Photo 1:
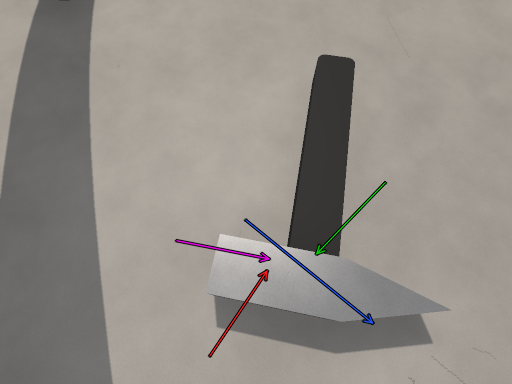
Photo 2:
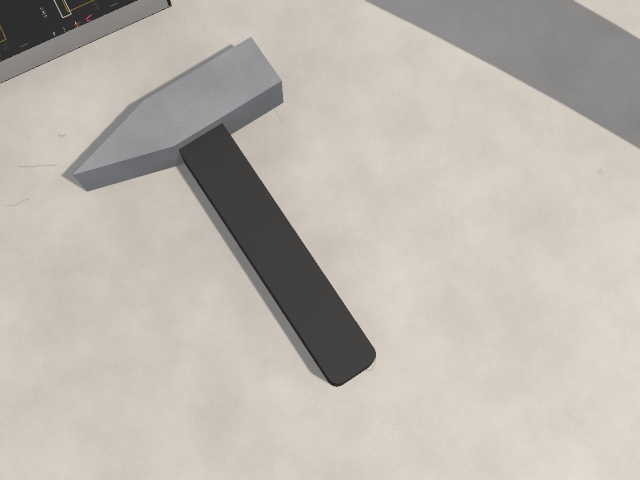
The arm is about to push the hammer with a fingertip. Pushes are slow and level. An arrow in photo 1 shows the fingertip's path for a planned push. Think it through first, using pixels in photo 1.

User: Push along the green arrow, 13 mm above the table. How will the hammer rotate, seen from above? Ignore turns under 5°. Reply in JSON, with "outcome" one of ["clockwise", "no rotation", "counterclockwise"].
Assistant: Center of mass: (302, 270)
Path: (385, 182) to (316, 253)
Looking along the push, its line passes 1 mm right of the center of mass.
The fingertip meets that side 55° from head-on, so it slides along it, and the force ends up right of the center of mass.
That turns it counterclockwise.
Answer: {"outcome": "counterclockwise"}
